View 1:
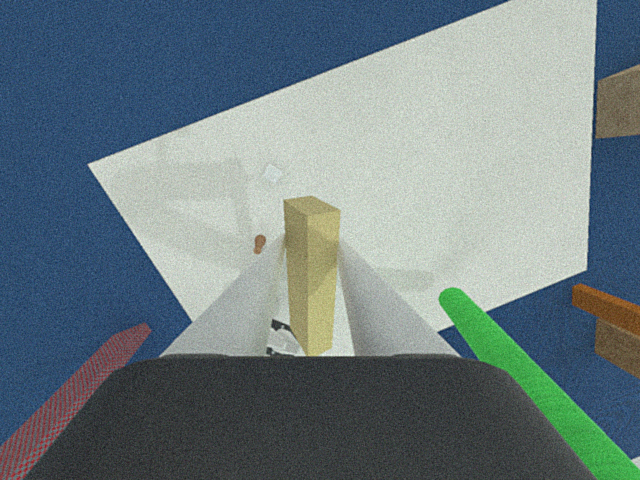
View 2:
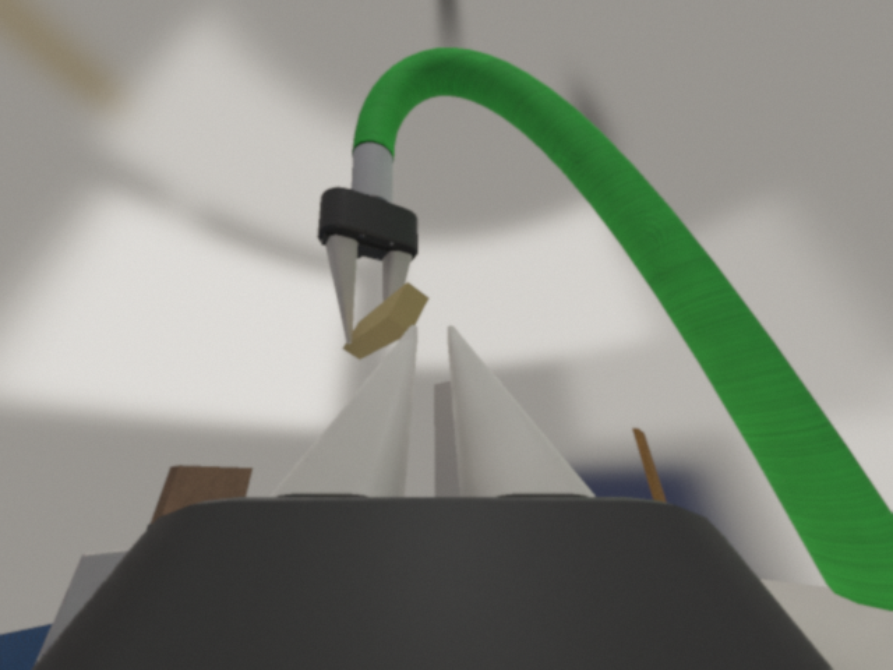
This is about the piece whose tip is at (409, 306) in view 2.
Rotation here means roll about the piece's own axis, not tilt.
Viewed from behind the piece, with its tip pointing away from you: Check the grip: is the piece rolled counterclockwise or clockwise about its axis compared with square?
Counterclockwise
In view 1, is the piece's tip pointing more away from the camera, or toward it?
Away
